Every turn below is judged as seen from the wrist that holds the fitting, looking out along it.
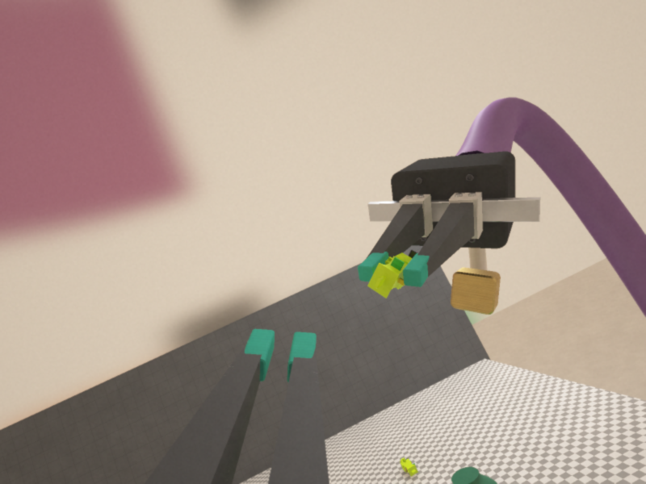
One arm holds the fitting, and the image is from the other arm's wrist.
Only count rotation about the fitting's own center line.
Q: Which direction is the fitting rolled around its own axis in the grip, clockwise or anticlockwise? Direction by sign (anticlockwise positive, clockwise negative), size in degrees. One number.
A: 28.1
